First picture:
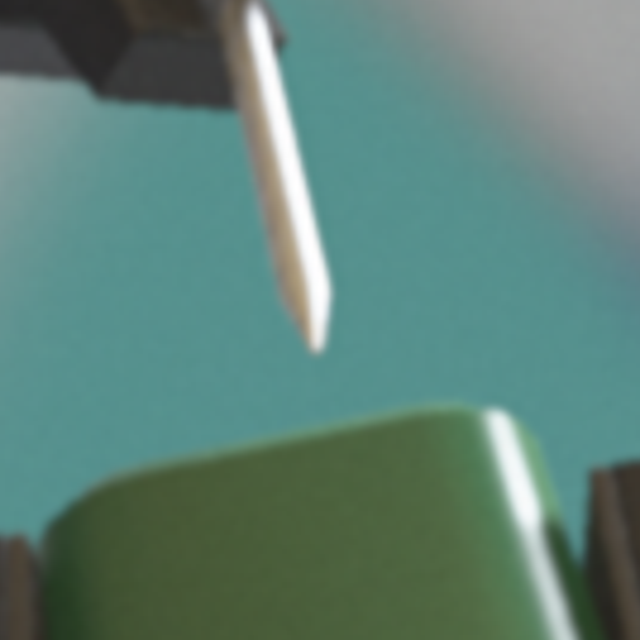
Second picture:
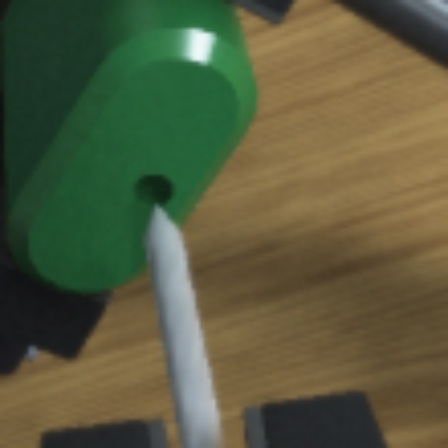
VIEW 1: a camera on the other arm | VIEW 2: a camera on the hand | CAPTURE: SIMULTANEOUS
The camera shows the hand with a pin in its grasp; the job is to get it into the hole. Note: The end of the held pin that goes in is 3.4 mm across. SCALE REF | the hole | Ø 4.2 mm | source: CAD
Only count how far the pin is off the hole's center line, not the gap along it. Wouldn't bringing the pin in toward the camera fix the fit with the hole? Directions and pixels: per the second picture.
No

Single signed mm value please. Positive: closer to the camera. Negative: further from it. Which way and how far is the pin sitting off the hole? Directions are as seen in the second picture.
5.8

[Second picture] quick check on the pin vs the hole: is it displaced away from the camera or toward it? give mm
toward the camera, 5.8 mm
